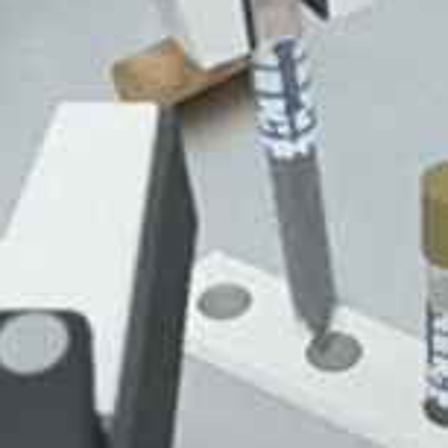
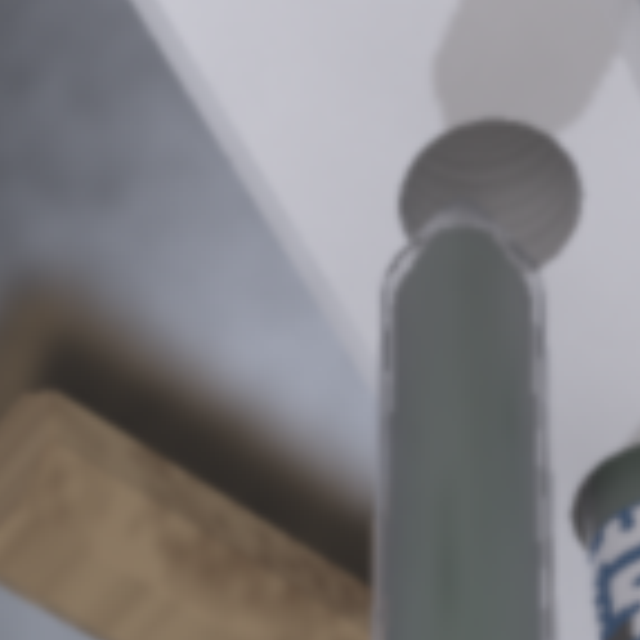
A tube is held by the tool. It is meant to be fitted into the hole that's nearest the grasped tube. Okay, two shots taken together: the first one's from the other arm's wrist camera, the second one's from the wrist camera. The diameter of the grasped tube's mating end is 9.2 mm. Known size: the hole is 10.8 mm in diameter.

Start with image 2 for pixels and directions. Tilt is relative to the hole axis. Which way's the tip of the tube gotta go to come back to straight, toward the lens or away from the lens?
Toward
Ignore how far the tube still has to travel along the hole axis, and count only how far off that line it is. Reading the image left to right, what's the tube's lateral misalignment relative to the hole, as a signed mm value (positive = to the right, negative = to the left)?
-1.7 mm
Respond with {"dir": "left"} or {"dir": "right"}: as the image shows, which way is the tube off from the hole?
{"dir": "left"}
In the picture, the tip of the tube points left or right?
right
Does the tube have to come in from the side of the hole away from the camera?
No
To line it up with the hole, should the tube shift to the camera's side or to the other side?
the other side
